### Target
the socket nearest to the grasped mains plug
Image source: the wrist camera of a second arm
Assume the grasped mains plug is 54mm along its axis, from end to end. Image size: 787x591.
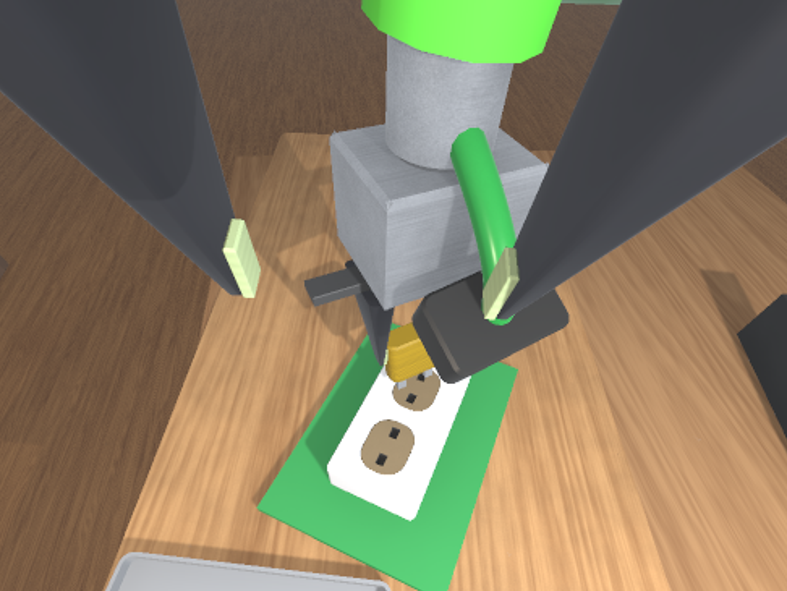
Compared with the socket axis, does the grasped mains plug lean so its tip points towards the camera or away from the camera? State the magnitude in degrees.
Towards, 2°
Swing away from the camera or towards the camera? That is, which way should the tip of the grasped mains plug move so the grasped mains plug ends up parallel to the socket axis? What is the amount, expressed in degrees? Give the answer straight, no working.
Away, 2°
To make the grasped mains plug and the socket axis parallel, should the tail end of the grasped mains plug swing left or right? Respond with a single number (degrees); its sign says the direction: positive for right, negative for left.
6
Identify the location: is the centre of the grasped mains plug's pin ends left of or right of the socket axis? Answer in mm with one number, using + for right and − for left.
-2.4
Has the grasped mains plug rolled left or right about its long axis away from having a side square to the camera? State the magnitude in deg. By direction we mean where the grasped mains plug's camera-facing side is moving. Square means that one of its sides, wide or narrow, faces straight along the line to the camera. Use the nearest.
Right, 26°
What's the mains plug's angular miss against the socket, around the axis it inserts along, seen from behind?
40 degrees clockwise
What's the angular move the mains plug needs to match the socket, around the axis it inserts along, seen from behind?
40 degrees counterclockwise
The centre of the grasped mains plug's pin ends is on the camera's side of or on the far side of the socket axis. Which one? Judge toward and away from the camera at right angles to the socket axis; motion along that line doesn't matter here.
Camera's side
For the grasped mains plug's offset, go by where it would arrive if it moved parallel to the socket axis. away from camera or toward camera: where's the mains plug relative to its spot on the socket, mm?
toward camera, 3.8 mm
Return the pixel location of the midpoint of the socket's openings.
[416, 387]
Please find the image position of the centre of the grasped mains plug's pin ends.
[414, 380]
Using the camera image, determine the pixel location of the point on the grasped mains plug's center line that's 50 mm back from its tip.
[412, 335]
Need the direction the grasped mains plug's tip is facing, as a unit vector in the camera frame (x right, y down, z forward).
[0.05, 0.63, 0.78]
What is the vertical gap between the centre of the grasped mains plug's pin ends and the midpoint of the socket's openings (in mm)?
14.8 mm
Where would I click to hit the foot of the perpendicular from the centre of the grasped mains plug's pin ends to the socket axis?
[418, 376]
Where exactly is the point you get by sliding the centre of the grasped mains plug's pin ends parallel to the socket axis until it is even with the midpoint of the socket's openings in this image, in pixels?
[413, 390]
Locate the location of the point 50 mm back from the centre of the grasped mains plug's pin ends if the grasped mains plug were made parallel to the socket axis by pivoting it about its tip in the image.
[420, 338]
